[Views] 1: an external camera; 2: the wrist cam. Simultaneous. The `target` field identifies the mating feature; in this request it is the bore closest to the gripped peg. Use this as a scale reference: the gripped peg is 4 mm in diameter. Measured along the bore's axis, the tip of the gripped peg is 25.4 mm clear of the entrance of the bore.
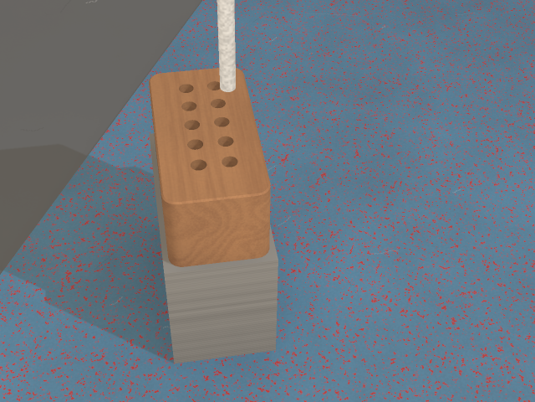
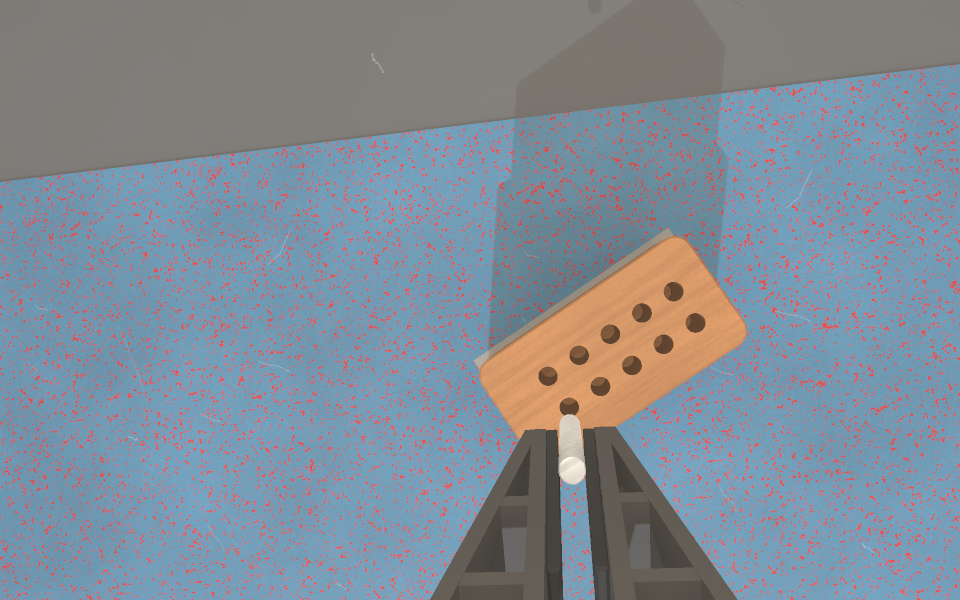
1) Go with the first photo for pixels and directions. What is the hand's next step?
It's lined up and straight, so slide it straight in.

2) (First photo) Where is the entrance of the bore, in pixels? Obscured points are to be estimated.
(229, 161)

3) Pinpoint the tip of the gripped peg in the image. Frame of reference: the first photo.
(227, 87)

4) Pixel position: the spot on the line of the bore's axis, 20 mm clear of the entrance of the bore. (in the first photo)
(228, 104)

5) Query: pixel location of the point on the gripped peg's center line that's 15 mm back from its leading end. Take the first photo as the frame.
(226, 37)

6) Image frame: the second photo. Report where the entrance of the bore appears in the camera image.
(569, 407)

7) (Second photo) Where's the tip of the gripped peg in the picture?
(569, 424)

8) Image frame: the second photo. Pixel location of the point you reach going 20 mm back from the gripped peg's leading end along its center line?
(570, 441)

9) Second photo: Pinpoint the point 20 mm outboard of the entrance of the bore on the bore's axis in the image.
(570, 419)

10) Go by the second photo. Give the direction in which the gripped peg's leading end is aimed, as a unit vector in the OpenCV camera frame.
[0.10, 0.00, 1.00]

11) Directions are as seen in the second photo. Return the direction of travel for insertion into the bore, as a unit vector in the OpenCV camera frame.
[0.10, 0.00, 1.00]

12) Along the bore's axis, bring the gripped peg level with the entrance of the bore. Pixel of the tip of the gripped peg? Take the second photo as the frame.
(568, 407)

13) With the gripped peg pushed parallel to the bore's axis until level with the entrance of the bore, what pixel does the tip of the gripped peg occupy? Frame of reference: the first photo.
(230, 162)

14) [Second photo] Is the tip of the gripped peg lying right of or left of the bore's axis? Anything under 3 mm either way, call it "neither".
neither
